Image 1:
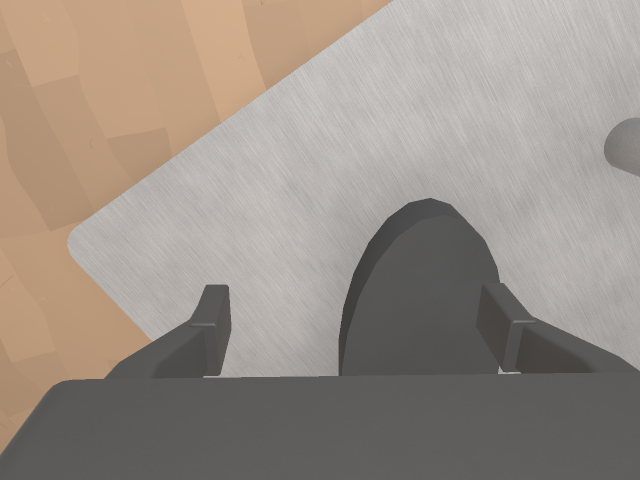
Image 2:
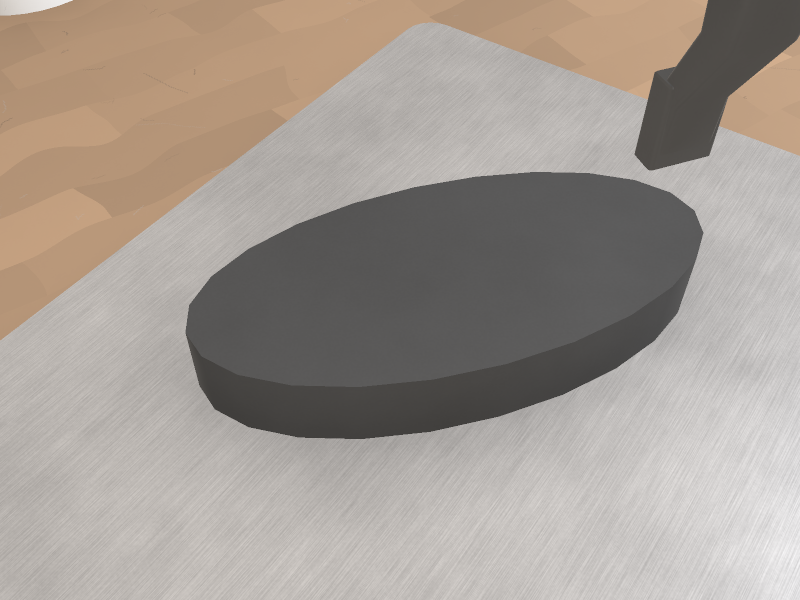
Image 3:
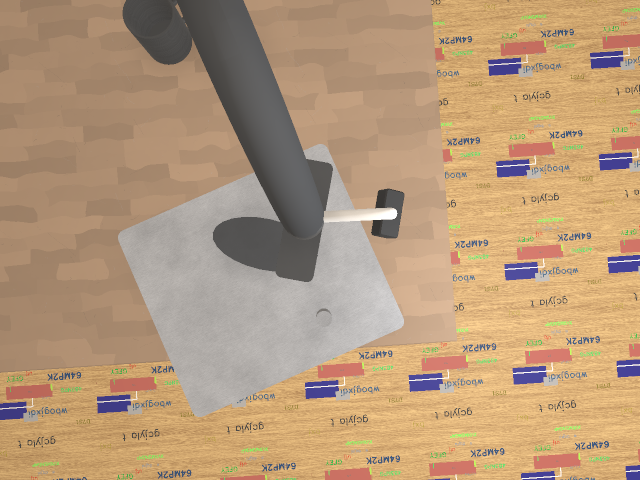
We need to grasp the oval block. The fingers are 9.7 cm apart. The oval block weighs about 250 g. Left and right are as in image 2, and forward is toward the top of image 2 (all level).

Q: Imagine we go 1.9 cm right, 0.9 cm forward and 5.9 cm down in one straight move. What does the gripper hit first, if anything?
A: The oval block
